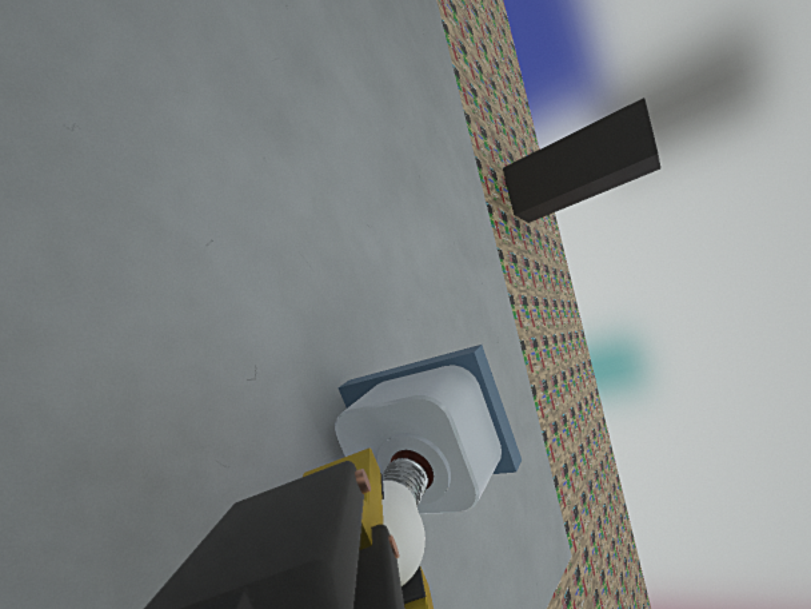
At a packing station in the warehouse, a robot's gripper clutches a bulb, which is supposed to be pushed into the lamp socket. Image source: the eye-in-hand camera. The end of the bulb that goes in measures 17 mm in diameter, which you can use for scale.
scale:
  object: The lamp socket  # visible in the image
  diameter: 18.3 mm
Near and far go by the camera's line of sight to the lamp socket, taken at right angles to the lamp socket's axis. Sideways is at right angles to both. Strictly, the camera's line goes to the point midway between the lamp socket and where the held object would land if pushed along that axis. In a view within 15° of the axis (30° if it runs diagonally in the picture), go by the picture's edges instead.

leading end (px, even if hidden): (406, 477)
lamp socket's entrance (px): (411, 470)
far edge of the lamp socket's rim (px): (400, 484)
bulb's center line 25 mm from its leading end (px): (384, 515)
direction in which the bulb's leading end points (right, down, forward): [0.36, -0.35, 0.87]
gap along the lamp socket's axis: 4.2 mm
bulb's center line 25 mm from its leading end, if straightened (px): (375, 516)
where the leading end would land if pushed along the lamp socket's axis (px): (411, 471)
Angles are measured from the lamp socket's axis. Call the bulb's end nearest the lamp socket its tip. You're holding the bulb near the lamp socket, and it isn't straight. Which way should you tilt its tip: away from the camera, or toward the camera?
toward
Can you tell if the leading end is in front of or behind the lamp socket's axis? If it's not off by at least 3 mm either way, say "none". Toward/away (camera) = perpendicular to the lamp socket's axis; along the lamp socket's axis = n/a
none
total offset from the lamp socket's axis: 0.3 mm
